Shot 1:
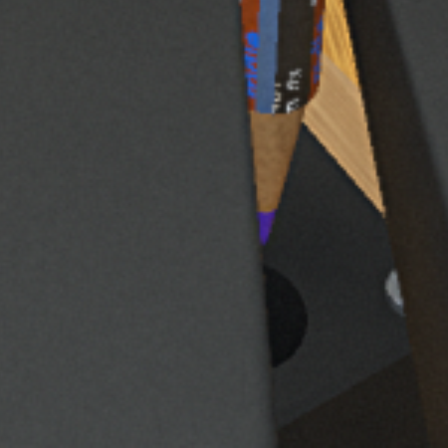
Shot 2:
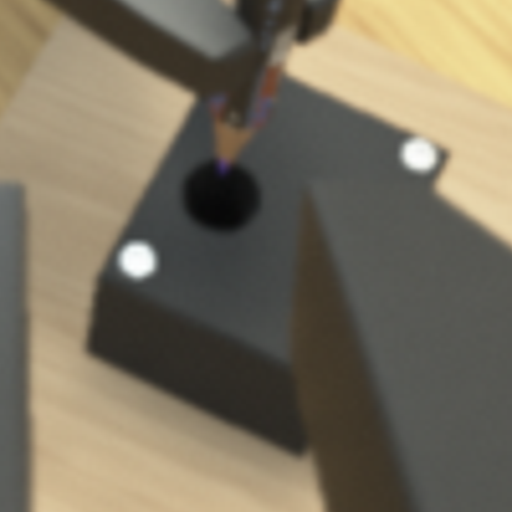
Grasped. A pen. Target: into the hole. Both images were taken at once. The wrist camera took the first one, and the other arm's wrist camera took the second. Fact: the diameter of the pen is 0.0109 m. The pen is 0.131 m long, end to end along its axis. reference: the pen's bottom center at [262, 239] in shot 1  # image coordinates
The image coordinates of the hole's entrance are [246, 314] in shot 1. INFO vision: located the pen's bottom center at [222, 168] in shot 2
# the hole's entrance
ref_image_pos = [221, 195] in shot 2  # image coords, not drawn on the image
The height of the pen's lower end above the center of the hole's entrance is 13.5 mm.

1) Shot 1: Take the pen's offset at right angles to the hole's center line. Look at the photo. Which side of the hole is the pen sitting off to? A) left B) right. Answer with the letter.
B
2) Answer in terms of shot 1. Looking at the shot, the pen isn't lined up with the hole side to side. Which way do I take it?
Left
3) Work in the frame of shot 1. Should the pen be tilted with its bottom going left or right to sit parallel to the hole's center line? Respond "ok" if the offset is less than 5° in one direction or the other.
ok
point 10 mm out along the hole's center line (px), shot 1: [248, 259]
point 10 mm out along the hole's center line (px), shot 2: [227, 172]
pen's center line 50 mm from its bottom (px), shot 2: [261, 28]
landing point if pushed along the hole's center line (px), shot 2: [214, 200]
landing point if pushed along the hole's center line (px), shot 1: [259, 314]
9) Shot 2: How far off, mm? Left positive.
1 mm
